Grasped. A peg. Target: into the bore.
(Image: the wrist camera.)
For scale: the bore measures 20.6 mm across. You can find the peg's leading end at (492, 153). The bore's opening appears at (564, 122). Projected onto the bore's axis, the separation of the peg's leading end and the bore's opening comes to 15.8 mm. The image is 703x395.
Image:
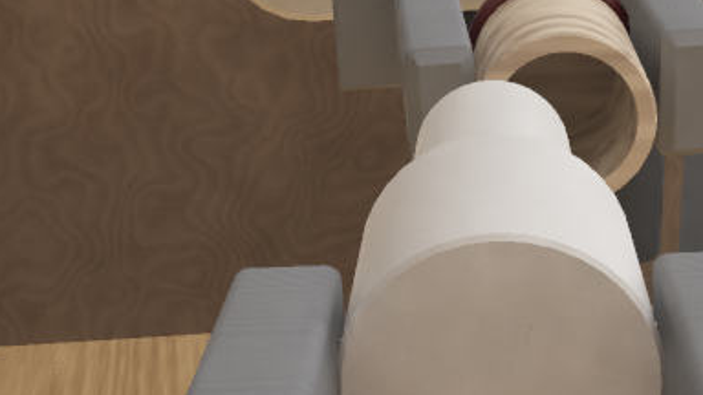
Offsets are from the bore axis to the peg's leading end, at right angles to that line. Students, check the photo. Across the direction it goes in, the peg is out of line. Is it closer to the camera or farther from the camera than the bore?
Closer
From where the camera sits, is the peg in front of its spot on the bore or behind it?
in front
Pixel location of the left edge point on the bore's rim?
(492, 131)
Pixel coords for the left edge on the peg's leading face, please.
(416, 163)
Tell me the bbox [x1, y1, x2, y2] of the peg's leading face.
[416, 80, 568, 224]
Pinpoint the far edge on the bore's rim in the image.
(572, 190)
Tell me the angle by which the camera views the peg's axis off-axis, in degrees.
20°
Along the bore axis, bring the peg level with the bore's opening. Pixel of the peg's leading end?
(491, 116)
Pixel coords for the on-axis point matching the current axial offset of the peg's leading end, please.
(572, 160)
